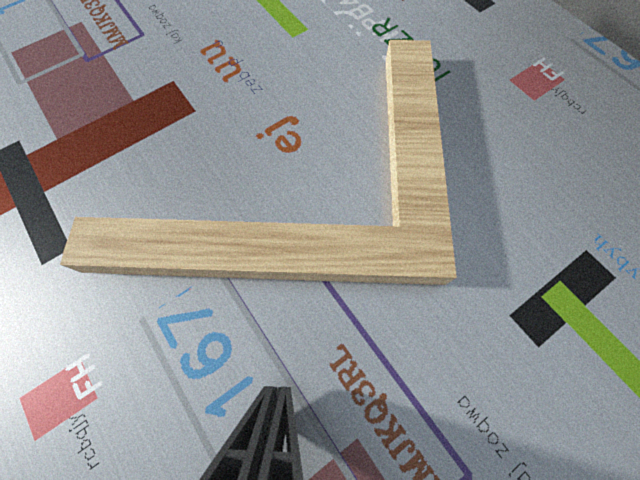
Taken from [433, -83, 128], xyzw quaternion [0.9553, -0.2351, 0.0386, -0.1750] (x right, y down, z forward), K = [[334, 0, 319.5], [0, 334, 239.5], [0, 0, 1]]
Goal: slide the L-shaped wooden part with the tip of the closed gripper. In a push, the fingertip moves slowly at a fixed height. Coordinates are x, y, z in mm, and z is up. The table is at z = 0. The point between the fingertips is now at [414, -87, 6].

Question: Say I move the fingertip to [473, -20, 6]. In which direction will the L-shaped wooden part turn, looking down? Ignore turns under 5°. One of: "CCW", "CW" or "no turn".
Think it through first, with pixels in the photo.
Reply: The push goes from [277, 405] to [336, 176].
In the photo, it goes mostly up.
The center of mass is at [327, 198].
The push's line passes through the center of mass.
Pushing up, through the center of mass, slides it with almost no turn.
Answer: no turn

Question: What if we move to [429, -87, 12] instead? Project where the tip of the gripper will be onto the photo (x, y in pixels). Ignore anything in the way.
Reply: [317, 383]

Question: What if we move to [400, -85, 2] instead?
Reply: [237, 422]
